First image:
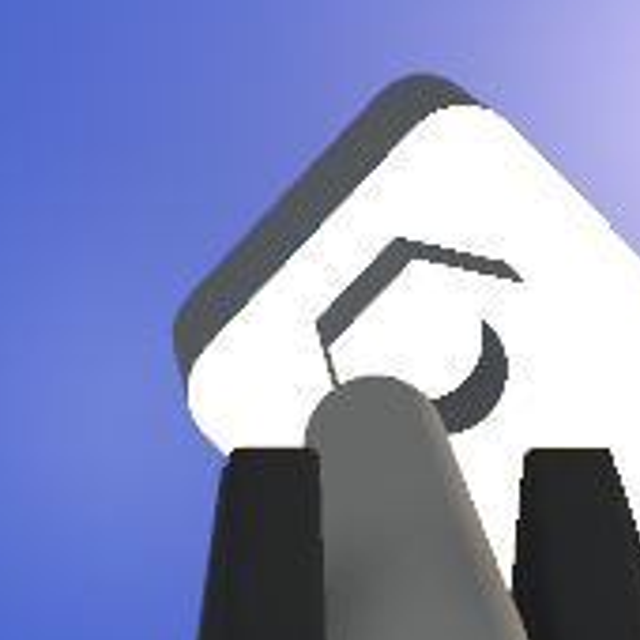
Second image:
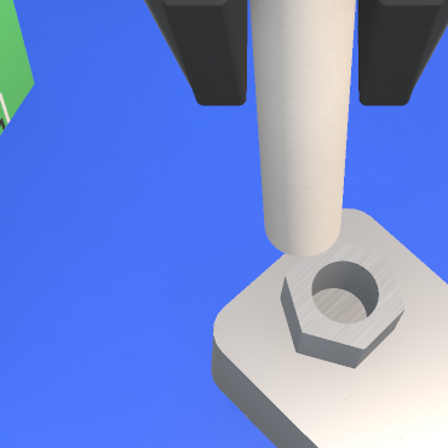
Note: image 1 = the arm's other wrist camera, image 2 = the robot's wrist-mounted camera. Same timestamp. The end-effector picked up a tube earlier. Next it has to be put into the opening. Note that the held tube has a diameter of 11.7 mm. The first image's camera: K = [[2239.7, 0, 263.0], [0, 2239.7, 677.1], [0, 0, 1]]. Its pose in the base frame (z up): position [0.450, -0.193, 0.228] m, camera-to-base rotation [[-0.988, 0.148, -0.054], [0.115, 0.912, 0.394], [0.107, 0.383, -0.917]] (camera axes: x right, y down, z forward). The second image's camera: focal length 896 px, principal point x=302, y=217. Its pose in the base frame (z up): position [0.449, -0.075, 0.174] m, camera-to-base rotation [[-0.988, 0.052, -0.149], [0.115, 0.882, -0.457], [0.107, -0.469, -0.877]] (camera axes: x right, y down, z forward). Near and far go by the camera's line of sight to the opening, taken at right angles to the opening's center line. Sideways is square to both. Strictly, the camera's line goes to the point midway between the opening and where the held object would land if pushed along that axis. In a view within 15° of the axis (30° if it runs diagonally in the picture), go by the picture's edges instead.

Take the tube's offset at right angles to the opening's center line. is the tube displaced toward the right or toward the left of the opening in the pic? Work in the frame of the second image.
toward the left
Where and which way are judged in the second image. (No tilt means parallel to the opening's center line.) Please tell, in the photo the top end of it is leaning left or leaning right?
left
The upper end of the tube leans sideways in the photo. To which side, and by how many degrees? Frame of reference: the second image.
Left, 7°
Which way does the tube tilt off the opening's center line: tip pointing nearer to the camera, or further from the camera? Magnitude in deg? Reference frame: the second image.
3 deg nearer
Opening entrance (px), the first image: x=444, y=373
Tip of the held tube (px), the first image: x=374, y=445
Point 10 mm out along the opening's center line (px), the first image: x=464, y=402
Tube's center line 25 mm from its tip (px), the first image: x=391, y=517
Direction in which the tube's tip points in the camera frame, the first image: [0.00, -0.30, 0.95]
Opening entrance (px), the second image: x=345, y=291
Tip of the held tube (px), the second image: x=302, y=224
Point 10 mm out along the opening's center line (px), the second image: x=354, y=268
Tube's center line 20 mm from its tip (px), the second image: x=302, y=143
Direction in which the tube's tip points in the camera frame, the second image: [0.00, 0.55, 0.84]
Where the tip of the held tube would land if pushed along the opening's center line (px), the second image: x=288, y=286
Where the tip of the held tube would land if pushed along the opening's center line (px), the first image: x=334, y=370
